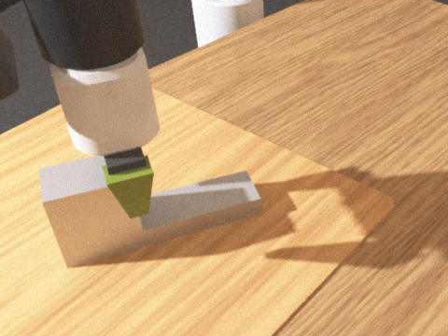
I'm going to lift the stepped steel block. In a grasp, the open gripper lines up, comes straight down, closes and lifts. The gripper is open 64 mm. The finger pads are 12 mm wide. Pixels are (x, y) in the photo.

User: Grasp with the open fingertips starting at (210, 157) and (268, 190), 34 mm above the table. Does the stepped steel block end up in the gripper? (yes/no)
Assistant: no
